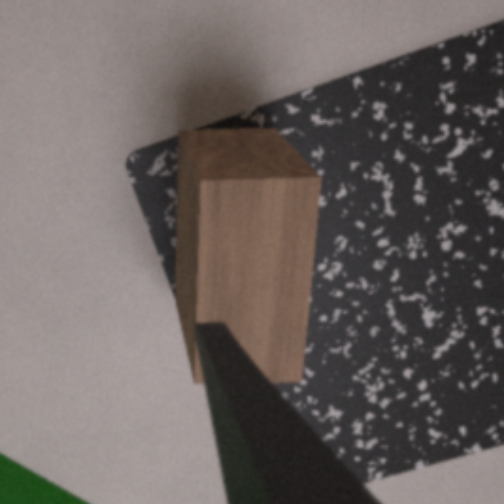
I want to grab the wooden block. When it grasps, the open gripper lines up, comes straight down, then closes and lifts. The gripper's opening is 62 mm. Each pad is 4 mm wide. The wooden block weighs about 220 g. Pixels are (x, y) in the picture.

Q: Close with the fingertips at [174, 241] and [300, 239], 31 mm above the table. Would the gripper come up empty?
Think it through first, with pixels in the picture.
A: Way in: clear.
The fingers overlap it by 45 mm from their tips.
Width at the pads: 48 mm
Once gripped, the pads press on it head-on.
Weight: about 220 g
Center of mass: [236, 249], 2 mm horizontally from the middle of where it's gripped
The pads can hold that.
Answer: No.
